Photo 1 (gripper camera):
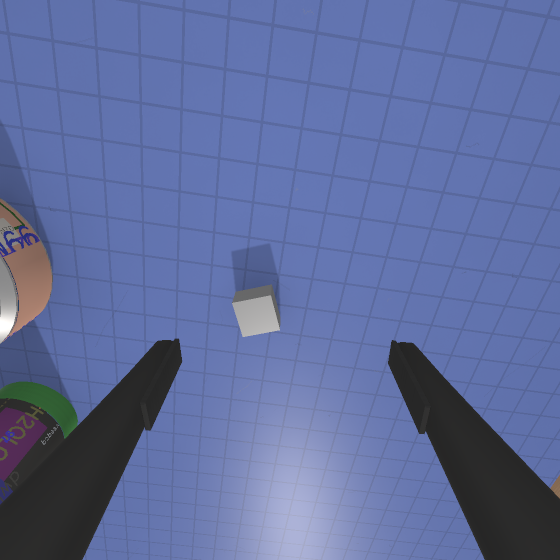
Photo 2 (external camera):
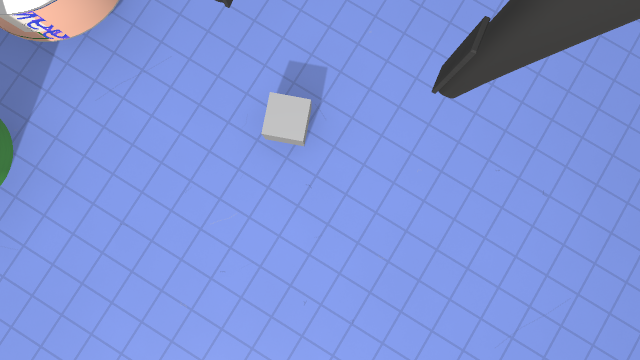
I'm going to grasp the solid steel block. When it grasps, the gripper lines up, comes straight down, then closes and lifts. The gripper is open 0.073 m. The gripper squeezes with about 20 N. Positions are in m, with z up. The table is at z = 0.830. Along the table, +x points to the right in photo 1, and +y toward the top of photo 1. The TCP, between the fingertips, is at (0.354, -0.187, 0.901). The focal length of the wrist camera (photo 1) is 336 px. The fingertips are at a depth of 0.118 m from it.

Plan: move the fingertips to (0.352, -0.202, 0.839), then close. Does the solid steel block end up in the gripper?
Yes.

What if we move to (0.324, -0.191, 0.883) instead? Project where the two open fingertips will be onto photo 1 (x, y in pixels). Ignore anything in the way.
(122, 331) and (301, 332)

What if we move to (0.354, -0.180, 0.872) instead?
(199, 296) and (371, 297)

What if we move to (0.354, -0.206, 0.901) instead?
(187, 393) and (382, 395)

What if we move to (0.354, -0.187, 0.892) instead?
(187, 335) and (382, 337)
